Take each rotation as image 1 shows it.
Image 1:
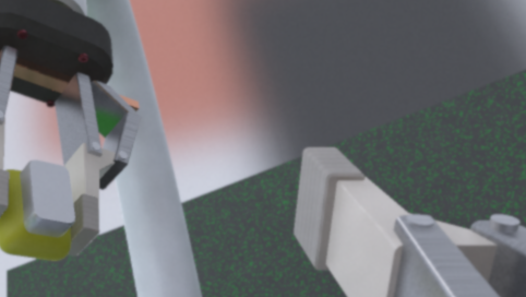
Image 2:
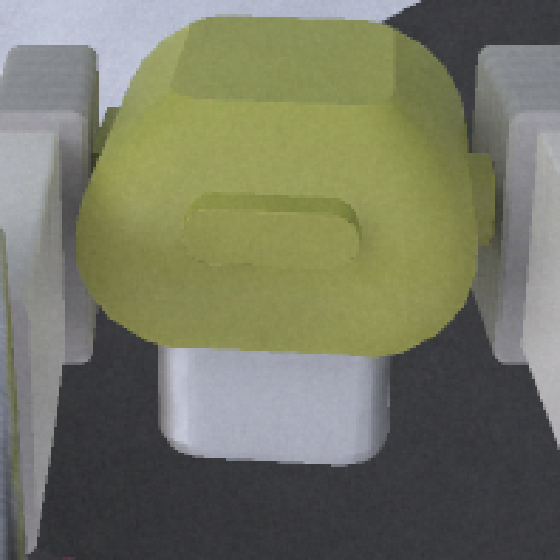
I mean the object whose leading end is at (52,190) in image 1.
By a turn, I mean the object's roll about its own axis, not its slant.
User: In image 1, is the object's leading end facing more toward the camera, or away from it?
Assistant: Toward
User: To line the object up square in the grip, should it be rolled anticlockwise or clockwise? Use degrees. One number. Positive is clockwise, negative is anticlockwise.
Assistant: 6.0
